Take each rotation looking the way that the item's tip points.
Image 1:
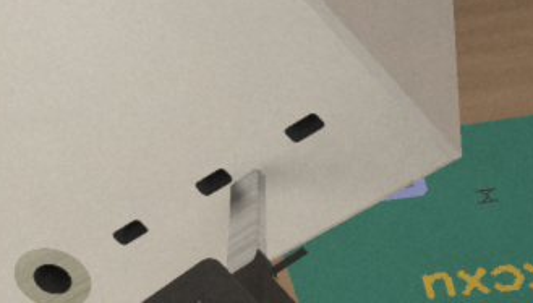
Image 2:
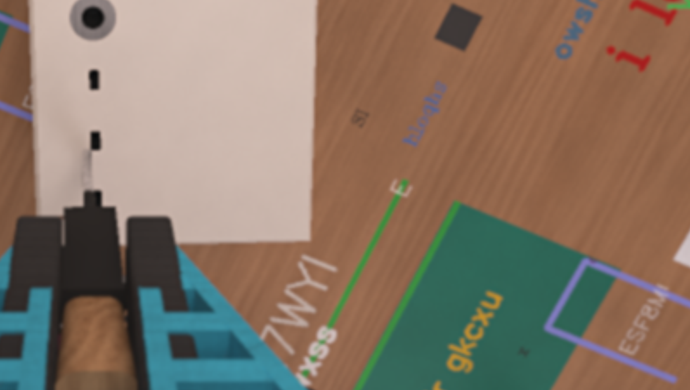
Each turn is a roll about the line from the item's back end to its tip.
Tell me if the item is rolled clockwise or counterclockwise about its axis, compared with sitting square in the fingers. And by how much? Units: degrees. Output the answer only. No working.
0.0 degrees
